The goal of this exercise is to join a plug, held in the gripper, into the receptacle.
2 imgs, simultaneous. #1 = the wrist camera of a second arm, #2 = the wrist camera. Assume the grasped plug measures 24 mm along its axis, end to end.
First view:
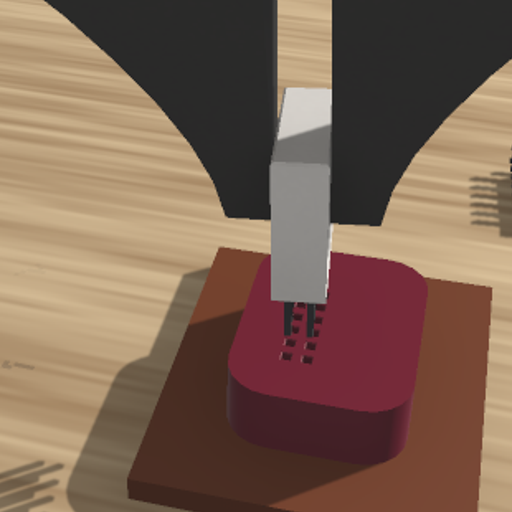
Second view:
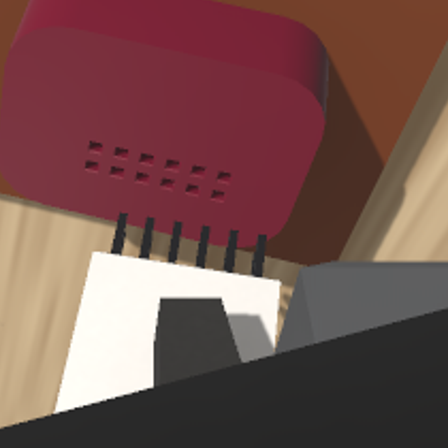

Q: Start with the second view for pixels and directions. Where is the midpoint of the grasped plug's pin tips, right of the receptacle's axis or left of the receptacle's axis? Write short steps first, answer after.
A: Tip at [190, 235], receptacle at [157, 172]
Gap along the axis ≈ 7.4 mm
Pushed straight in, it lands at [200, 181]
Its miss has a component of 43.7 px right
Scale that way ≈ 10.35 px/mm
Offset = 43.7 / 10.35 = 4.2 mm
Answer: right
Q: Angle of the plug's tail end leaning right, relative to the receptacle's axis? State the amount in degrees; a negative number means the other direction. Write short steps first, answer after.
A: Tip at [190, 235]
10 mm back along its center line: [176, 320]
If it were straight, that would be at [175, 317]
The difference has a component of 1.6 px right
At about 11.68 px/mm, that's 1.6 / 11.68 = 0.1 mm
Its tail end leans asin(0.1 / 10) = 1° that way, so its tip points left
Answer: 1
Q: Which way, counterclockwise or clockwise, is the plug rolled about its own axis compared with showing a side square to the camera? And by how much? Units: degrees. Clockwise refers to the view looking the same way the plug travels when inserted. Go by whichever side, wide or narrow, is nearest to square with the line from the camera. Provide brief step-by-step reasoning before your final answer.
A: Across its tip, its midline runs from [118, 224] to [263, 247]
Square to the camera, that would run from [118, 224] to [263, 247]
So it's rolled about 0°
Answer: 0°
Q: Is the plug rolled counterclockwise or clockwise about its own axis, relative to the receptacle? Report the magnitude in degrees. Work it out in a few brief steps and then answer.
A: Across its tip, its midline runs from [118, 224] to [263, 247]
Matched to the receptacle, that would run from [119, 219] to [262, 251]
So it's rolled about 6° counterclockwise
Answer: counterclockwise, 6°
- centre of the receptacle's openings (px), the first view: [305, 324]
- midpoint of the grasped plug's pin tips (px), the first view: [303, 299]
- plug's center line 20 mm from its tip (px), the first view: [305, 157]
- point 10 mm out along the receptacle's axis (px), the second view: [141, 245]
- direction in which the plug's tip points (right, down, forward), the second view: [0.21, -0.76, 0.62]
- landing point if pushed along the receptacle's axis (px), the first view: [300, 346]
